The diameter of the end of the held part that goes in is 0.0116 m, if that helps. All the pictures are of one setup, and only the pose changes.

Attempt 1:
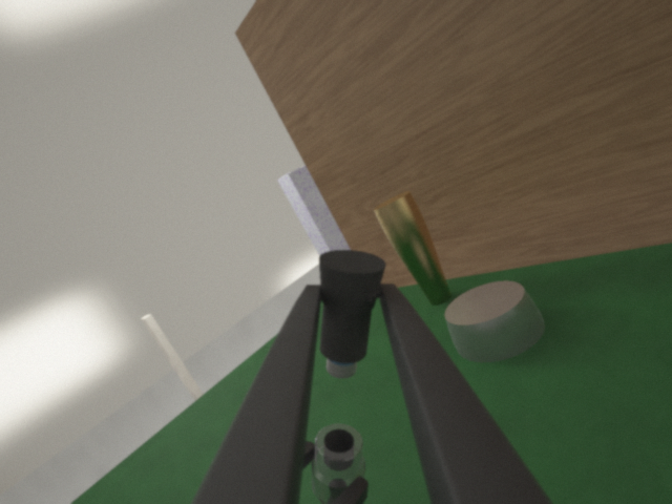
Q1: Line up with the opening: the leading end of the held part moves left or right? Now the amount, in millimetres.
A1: 0 mm

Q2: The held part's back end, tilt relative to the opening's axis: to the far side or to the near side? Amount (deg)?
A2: 0°

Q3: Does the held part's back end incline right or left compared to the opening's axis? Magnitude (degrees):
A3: Right, 4°
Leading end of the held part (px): (341, 369)
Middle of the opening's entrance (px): (339, 440)
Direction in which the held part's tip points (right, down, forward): [-0.08, 0.94, 0.32]
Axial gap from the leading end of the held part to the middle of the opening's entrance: 30 mm

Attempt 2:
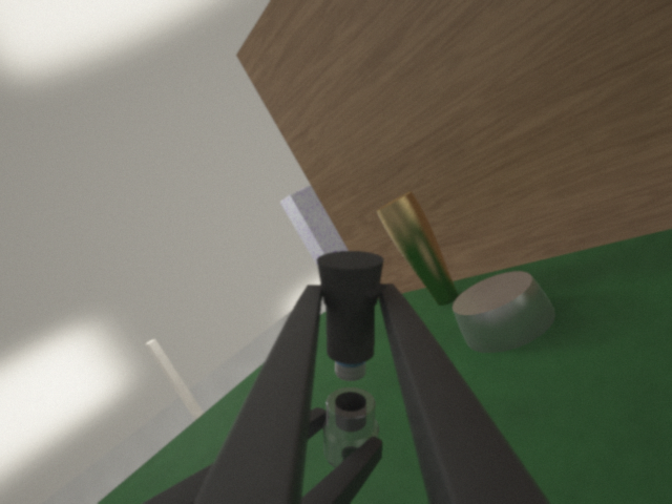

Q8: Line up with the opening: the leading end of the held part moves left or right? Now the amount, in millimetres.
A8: 0 mm

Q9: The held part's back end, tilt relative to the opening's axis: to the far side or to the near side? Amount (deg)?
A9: 0°

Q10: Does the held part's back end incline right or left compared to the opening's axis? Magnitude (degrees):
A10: 0°
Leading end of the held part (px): (350, 372)
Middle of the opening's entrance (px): (350, 401)
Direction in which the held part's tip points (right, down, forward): [0.01, 0.97, 0.25]
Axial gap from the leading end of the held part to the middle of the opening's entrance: 12 mm
